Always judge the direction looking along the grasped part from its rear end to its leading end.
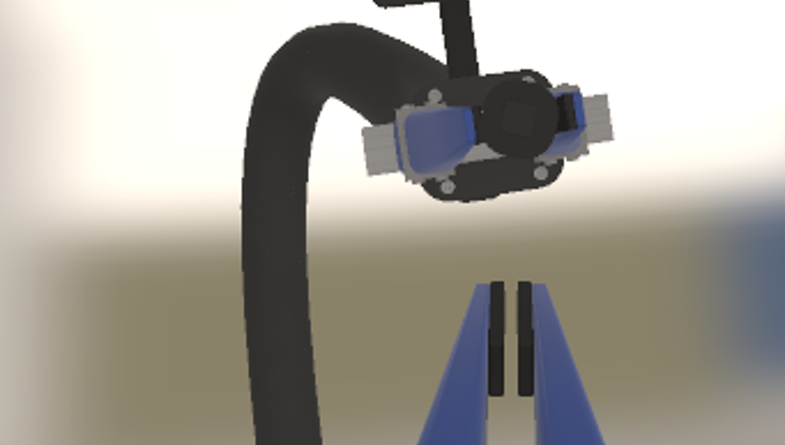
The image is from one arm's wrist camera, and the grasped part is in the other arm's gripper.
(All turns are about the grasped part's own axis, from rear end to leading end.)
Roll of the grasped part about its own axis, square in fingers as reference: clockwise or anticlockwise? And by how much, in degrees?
18.6° anticlockwise
